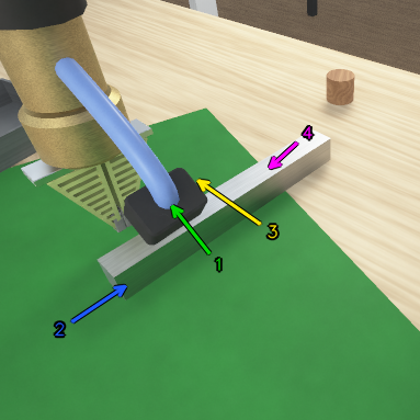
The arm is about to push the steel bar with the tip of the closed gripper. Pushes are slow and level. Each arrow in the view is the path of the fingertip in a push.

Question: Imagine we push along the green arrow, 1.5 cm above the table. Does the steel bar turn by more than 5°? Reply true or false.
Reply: true
